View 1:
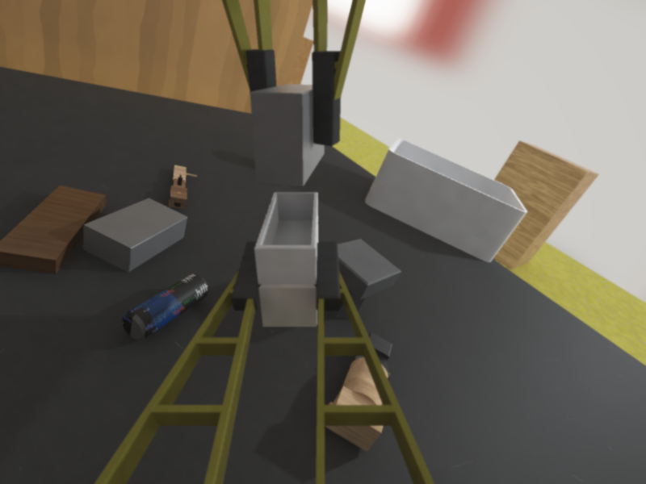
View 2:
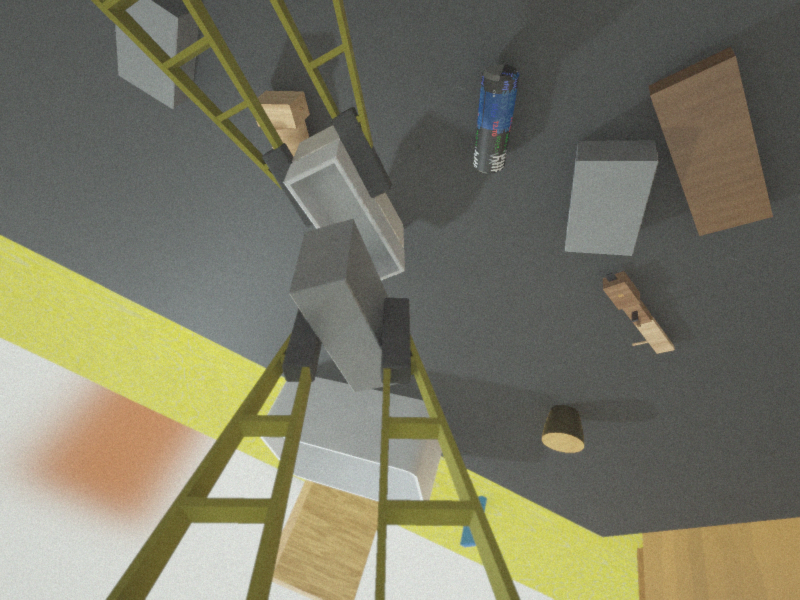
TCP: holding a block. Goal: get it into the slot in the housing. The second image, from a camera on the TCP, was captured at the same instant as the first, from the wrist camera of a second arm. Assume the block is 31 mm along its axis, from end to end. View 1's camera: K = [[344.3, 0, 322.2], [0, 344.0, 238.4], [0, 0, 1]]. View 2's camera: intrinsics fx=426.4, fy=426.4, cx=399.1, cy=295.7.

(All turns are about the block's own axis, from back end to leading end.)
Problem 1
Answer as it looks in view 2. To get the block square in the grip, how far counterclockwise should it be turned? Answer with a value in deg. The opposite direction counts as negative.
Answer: -18
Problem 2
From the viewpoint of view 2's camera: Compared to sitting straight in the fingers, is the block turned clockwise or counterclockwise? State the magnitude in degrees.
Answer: 18 degrees counterclockwise
